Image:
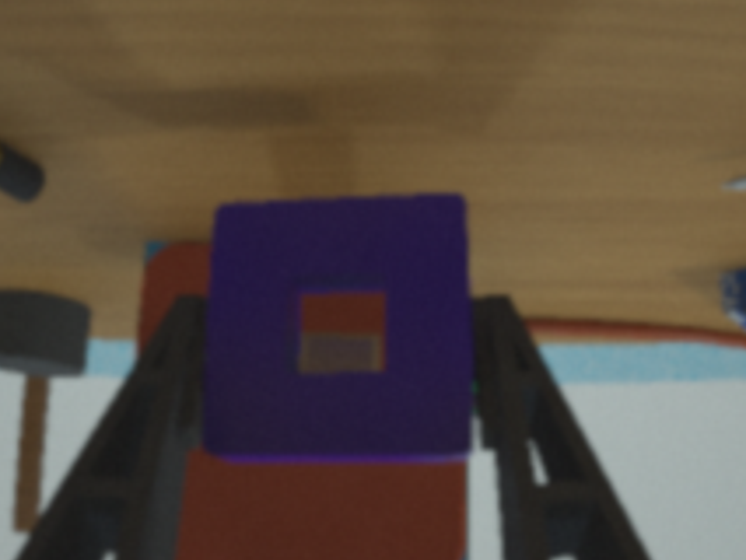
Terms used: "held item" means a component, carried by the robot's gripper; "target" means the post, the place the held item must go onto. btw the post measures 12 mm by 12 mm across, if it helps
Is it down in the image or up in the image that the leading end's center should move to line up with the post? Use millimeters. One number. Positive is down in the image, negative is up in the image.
4.6

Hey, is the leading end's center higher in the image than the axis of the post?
Yes

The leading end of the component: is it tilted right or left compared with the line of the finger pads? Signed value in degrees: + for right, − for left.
7

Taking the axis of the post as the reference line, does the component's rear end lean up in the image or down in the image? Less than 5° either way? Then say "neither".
neither

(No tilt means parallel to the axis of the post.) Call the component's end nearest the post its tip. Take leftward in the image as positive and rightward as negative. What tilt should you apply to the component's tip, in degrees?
7°

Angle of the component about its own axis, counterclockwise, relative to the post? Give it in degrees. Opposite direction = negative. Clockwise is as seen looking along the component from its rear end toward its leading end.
1

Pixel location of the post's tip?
x=338, y=371

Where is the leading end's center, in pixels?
x=346, y=337

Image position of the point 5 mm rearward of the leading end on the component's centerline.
x=340, y=329

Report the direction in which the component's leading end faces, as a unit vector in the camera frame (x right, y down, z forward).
[0.12, 0.32, 0.94]

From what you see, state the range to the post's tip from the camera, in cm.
12.5 cm

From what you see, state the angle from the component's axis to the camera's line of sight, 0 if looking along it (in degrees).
15°

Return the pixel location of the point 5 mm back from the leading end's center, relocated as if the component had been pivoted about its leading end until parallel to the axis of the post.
x=345, y=329

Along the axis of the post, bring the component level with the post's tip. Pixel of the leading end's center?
x=346, y=340
